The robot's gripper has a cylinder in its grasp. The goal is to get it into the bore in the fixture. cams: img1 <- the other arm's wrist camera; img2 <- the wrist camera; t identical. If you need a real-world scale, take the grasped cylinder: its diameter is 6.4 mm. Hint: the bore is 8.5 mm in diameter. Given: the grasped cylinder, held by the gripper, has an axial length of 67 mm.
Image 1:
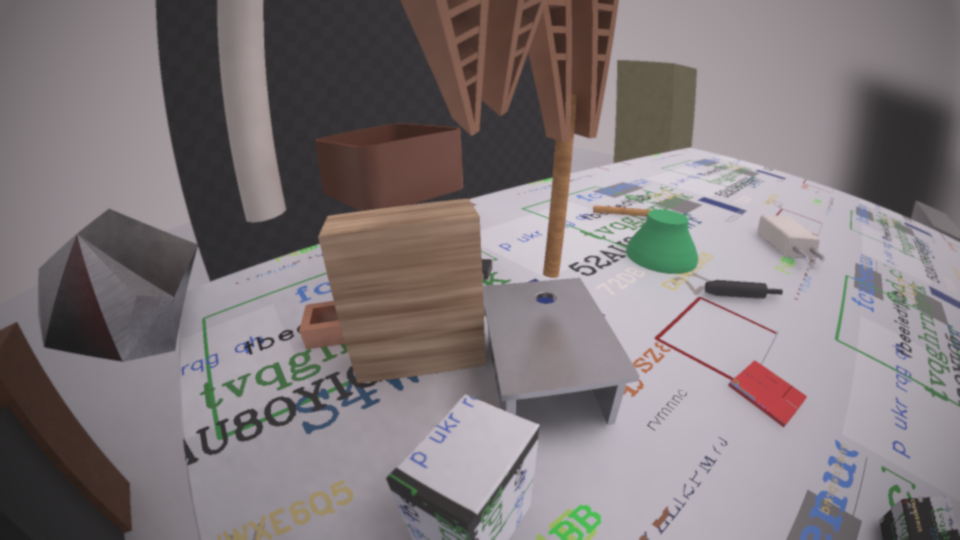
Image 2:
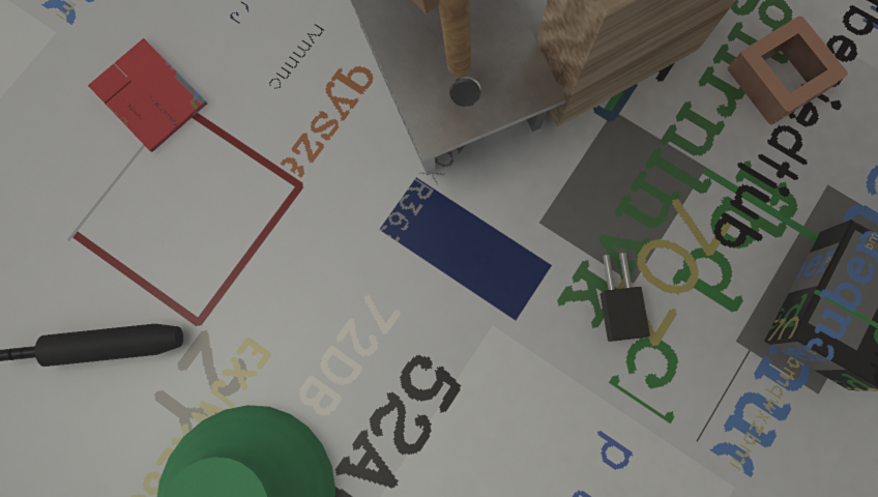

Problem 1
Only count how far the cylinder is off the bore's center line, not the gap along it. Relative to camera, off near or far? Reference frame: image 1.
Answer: Near
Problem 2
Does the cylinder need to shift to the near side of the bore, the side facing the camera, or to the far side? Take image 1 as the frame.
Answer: far
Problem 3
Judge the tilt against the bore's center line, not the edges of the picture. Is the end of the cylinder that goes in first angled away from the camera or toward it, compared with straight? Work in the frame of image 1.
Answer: toward
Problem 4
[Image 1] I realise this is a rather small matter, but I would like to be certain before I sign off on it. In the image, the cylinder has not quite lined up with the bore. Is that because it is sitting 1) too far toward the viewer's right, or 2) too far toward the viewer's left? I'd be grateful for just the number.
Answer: 1
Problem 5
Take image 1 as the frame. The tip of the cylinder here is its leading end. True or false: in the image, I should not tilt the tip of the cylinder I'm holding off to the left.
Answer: True
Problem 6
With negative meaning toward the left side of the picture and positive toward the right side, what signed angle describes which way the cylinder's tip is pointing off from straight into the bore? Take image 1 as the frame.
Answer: -4°
